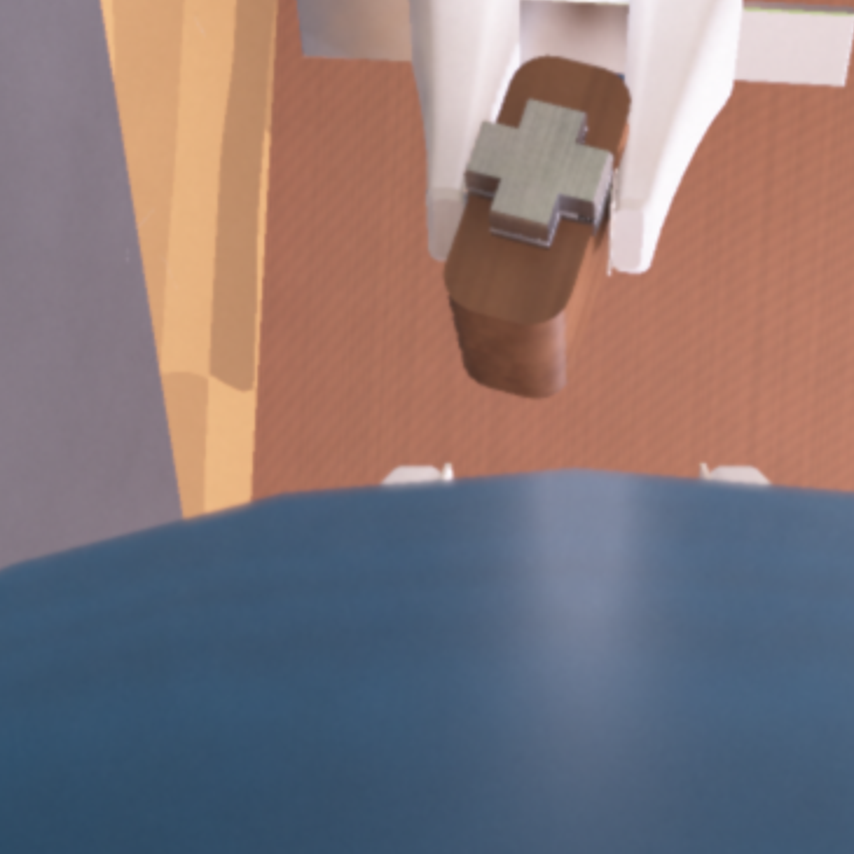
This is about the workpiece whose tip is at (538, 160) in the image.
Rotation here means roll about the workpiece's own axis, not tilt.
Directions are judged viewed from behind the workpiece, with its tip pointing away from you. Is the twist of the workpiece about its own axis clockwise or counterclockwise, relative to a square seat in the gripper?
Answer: counterclockwise
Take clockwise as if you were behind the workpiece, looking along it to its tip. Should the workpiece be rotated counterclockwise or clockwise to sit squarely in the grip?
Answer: clockwise
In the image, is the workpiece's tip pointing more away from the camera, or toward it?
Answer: toward
